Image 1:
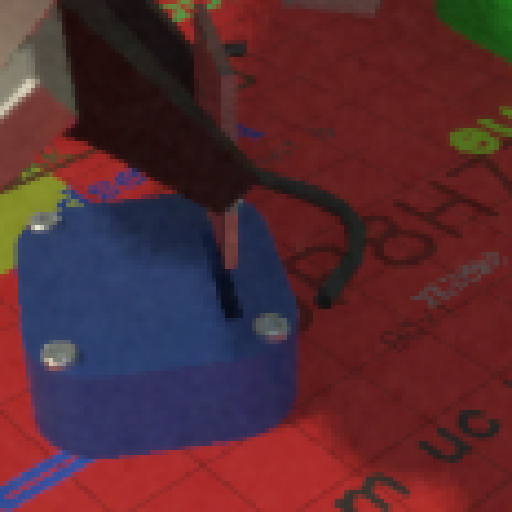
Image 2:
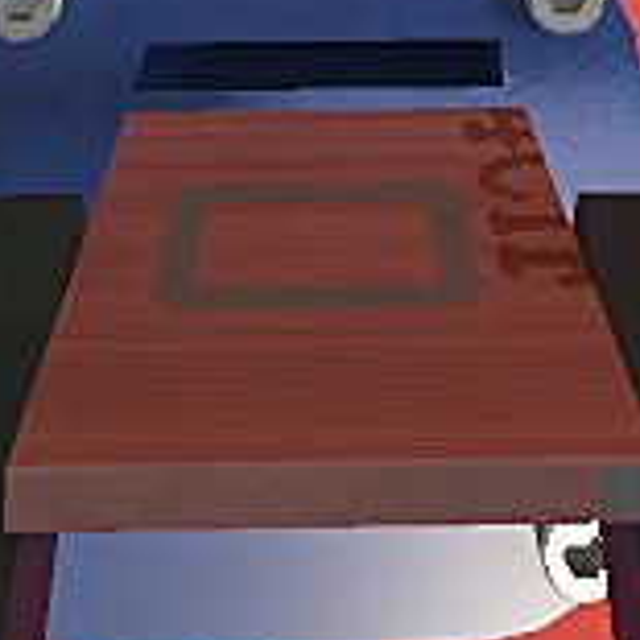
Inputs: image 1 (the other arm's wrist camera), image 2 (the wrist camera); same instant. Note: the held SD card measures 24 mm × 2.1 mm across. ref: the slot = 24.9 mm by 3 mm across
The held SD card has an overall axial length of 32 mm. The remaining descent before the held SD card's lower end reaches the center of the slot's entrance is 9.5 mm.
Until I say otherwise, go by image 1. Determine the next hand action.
It's lined up and straight, so push it straight in.

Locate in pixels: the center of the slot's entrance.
(220, 272)

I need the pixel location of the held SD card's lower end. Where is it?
(218, 225)

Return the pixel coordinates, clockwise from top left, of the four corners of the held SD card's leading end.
(199, 187), (212, 185), (239, 268), (225, 269)

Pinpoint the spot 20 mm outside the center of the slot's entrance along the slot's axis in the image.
(217, 166)

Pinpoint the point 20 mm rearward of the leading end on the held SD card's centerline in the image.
(215, 112)

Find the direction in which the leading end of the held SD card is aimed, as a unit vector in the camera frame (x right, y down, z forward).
[0.04, 0.81, 0.59]

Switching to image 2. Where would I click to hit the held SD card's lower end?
(326, 127)

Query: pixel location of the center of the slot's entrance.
(318, 65)

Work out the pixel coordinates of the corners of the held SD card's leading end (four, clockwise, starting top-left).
(127, 109), (524, 105), (525, 144), (126, 148)

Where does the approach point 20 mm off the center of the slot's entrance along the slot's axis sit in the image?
(322, 209)

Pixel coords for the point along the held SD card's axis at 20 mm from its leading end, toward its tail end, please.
(330, 313)

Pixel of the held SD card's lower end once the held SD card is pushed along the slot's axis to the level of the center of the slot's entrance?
(324, 67)

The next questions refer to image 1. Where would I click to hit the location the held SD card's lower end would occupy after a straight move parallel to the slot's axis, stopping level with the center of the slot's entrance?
(220, 274)
